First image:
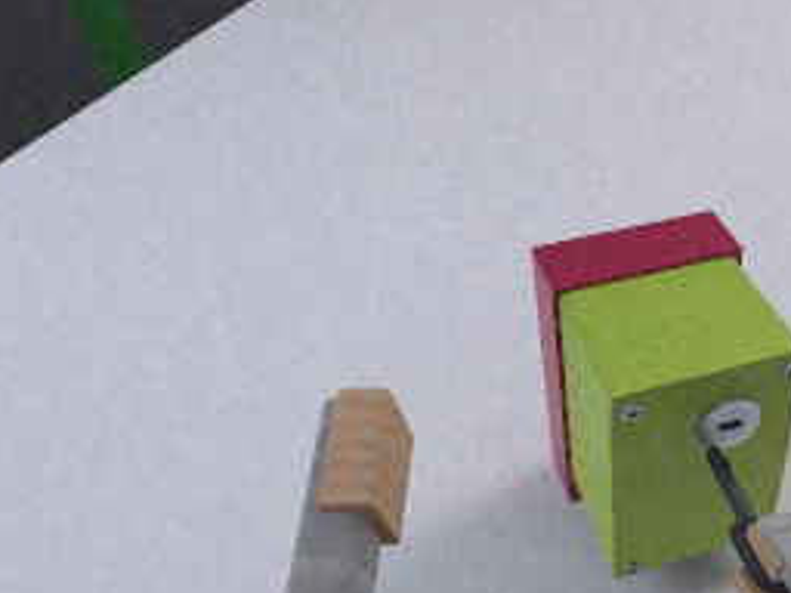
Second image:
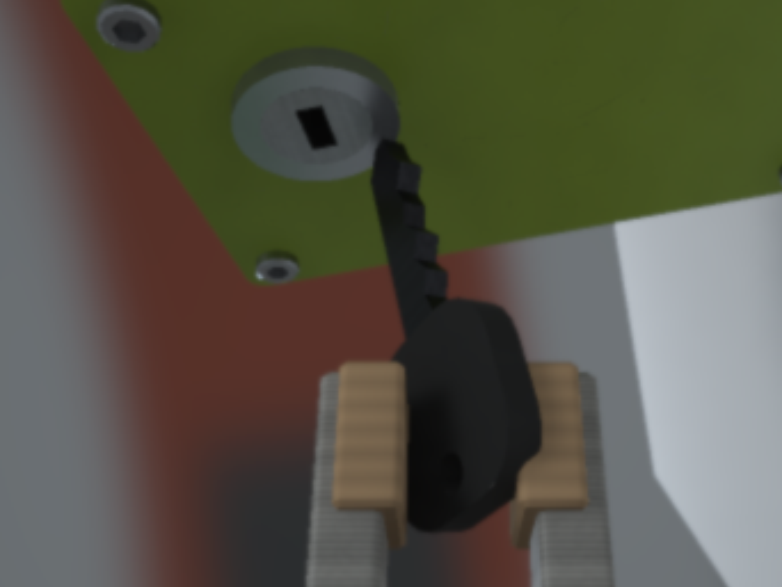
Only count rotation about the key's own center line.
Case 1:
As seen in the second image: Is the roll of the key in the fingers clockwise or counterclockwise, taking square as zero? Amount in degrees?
31.5° clockwise
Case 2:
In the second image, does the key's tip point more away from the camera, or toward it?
away
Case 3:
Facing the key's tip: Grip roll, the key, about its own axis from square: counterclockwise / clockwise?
counterclockwise
